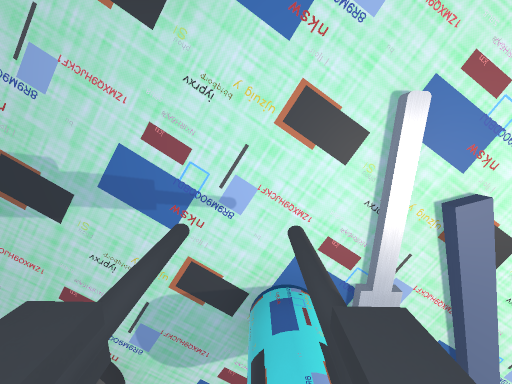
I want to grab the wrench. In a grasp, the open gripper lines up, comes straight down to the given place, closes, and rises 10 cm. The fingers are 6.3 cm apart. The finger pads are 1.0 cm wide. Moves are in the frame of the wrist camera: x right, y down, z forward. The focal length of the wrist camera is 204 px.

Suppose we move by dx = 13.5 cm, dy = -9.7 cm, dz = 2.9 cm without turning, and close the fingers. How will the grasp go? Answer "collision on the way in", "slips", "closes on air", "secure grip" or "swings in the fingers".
swings in the fingers

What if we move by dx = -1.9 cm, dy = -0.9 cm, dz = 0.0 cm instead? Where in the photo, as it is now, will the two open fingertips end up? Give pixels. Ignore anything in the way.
(160, 215) and (257, 217)

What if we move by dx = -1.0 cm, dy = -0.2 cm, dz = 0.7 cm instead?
(178, 225) and (270, 226)

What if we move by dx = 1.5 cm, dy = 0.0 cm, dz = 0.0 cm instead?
(213, 229) and (310, 231)

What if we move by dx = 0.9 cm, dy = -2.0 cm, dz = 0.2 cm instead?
(205, 198) and (300, 200)

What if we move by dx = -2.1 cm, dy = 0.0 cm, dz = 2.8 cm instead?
(175, 223) and (255, 224)
